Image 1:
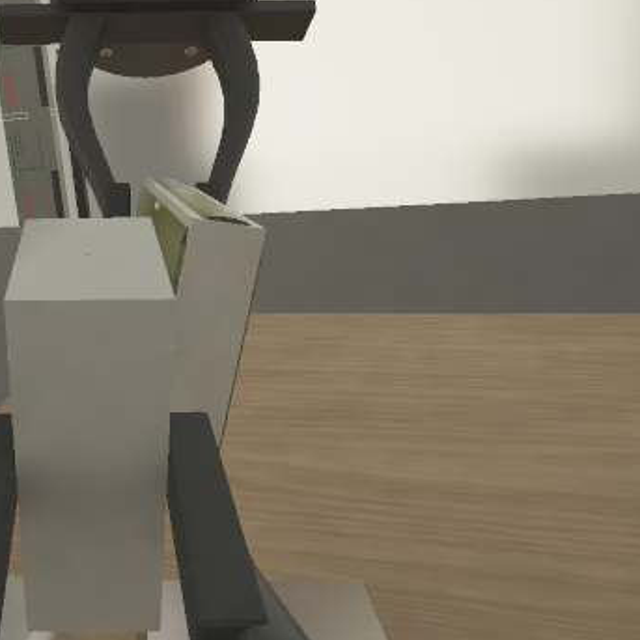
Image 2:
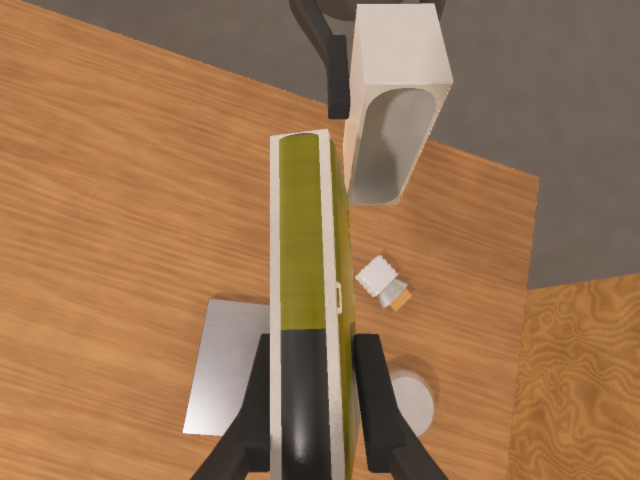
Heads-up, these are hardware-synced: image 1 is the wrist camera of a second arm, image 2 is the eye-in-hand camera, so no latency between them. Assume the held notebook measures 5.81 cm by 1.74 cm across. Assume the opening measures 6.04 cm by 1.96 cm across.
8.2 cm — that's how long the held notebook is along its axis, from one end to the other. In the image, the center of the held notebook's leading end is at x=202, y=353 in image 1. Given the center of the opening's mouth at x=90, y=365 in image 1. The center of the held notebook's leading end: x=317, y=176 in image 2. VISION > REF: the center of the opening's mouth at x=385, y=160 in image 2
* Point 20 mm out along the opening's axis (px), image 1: x=89, y=316
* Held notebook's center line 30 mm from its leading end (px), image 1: x=177, y=308
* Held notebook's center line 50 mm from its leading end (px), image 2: x=323, y=327
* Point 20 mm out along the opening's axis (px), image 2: x=391, y=211
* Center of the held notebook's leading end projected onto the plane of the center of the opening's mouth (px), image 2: x=317, y=162
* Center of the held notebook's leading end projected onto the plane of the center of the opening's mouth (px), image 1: x=207, y=368
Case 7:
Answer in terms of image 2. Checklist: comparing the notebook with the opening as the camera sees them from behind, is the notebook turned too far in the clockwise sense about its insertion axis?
No
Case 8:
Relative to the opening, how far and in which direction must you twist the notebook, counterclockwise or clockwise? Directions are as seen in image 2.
Twist it 10° clockwise.
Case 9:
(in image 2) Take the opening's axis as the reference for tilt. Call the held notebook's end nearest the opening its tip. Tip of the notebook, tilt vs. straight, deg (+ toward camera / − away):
11°
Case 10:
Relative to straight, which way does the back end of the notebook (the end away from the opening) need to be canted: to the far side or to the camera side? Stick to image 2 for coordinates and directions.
Camera side
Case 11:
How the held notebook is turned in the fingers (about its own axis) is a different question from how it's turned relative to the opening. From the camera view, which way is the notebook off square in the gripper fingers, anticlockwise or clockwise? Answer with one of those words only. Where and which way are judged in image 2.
anticlockwise
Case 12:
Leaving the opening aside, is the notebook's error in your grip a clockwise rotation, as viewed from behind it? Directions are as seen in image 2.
No
